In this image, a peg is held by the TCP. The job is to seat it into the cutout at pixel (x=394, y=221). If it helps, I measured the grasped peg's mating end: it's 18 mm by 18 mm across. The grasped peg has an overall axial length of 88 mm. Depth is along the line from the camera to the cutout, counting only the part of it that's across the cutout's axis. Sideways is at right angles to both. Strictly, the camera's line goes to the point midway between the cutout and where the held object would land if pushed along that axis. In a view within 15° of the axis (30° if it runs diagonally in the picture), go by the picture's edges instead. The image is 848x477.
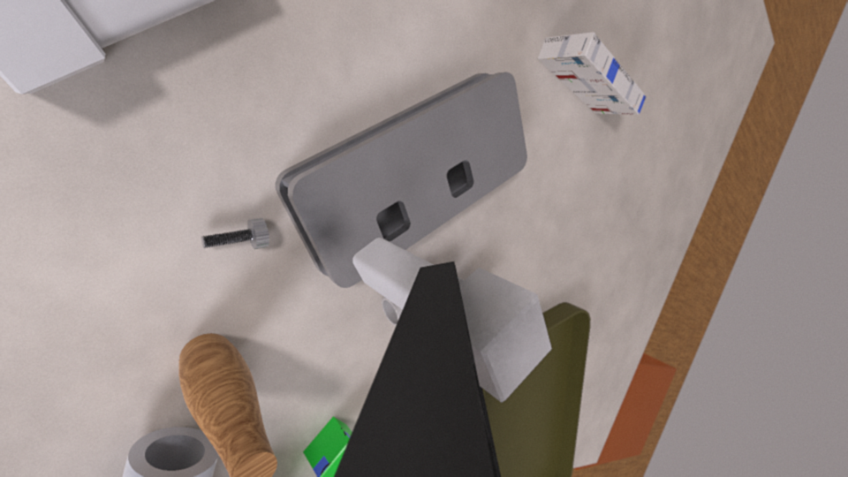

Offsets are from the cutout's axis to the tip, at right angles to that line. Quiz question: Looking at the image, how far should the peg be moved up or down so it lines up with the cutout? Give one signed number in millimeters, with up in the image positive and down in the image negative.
+22.0 mm
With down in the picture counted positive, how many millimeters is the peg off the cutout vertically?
22.0 mm
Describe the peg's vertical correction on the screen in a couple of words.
Move it up
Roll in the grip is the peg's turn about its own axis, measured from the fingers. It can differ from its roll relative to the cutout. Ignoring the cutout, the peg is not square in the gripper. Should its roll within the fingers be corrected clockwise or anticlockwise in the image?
Clockwise
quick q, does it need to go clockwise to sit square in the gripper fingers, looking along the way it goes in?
yes
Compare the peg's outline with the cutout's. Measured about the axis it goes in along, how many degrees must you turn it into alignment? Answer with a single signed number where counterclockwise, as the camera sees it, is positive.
-4 degrees
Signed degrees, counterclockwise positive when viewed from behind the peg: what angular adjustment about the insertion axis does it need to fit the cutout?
-4
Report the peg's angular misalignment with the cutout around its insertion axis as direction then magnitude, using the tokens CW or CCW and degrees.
CCW 4
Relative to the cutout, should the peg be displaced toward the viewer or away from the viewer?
Away from the viewer
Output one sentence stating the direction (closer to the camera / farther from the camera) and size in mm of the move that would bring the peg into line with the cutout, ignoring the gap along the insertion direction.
Move it 18.4 mm farther from the camera.
